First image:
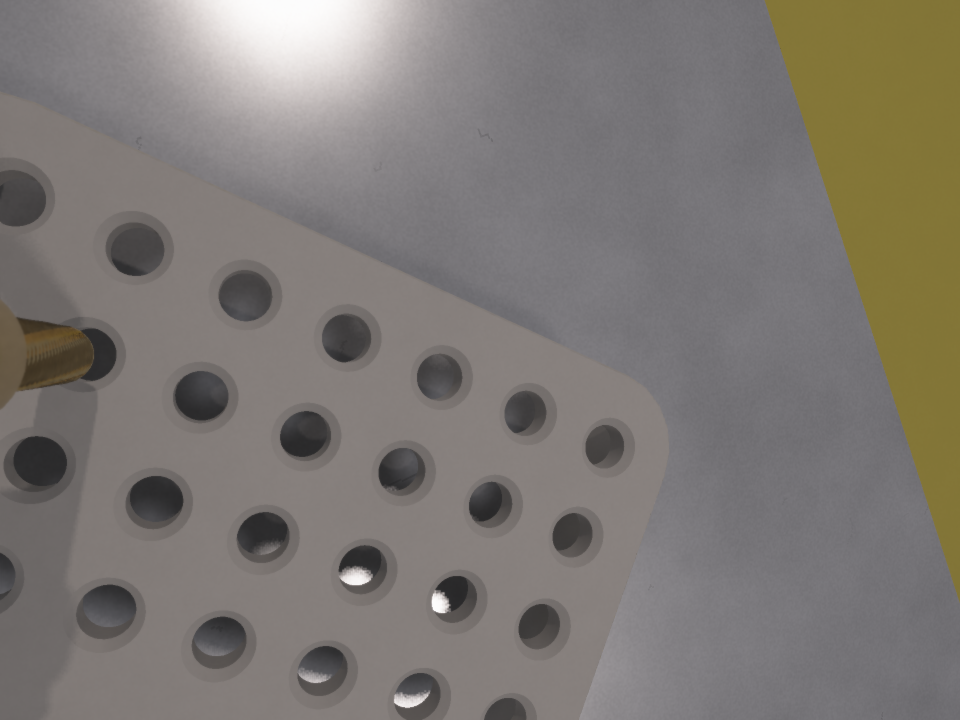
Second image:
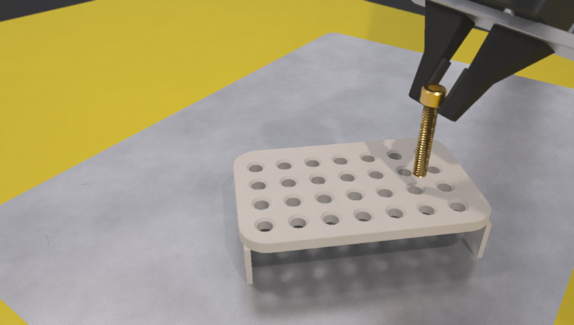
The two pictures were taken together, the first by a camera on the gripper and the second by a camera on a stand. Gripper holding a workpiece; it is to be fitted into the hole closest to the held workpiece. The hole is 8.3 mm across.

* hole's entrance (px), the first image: (84, 354)
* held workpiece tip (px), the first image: (63, 354)
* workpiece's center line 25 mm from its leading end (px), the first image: (10, 354)
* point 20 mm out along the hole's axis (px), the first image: (53, 354)
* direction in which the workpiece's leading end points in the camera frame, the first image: [-0.32, 0.00, 0.95]
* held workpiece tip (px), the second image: (419, 174)
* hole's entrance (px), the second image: (415, 188)
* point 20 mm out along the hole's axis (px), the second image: (420, 159)
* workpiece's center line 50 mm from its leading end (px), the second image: (433, 93)
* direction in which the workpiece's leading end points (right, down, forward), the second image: [0.01, 0.82, 0.57]
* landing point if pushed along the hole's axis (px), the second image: (416, 187)
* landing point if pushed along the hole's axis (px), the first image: (77, 354)
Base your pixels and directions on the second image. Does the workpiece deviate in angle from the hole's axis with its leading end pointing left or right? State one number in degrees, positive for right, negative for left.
0.0
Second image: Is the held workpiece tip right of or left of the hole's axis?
right
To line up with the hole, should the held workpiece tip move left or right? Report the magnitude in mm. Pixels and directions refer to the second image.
left, 0.6 mm
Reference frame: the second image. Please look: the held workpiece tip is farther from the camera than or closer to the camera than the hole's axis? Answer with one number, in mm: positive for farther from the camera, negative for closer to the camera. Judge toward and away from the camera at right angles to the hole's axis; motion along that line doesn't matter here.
0.7
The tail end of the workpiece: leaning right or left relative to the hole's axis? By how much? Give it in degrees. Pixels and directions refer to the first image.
0.0°
